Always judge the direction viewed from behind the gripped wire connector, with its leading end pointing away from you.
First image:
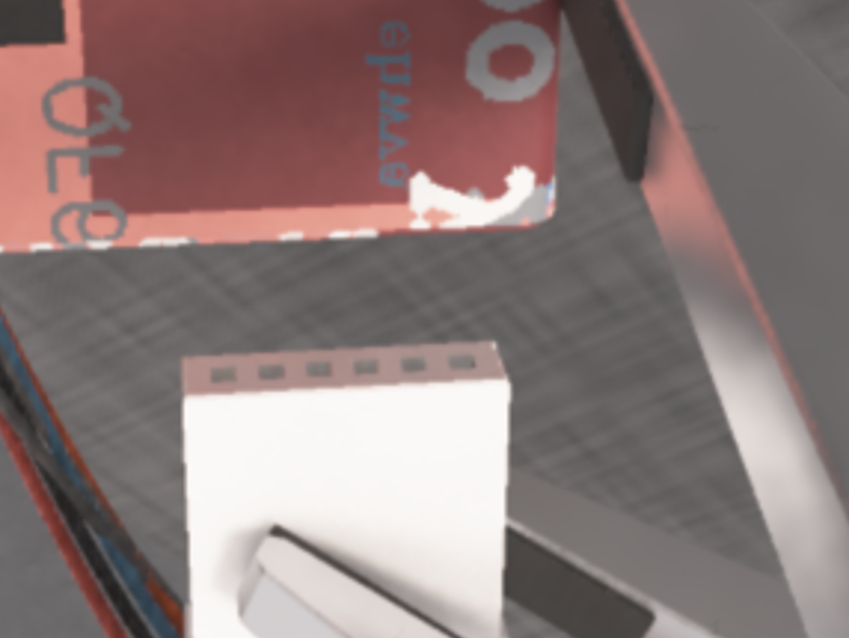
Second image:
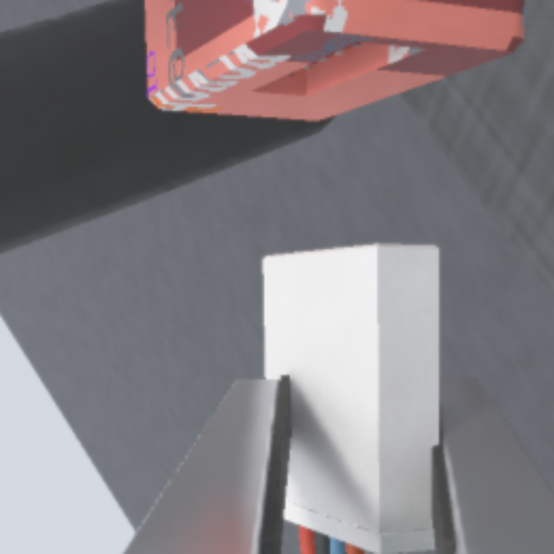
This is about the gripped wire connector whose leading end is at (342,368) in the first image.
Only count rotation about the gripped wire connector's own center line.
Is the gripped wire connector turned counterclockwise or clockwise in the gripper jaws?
clockwise
